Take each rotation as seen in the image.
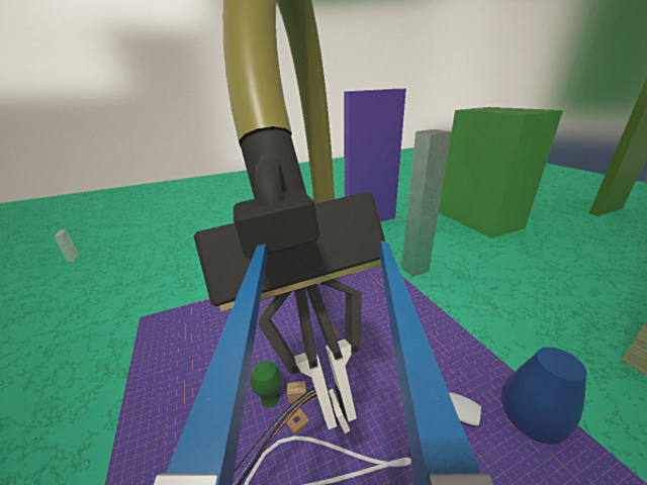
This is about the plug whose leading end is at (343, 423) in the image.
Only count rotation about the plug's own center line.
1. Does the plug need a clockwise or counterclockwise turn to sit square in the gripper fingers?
clockwise
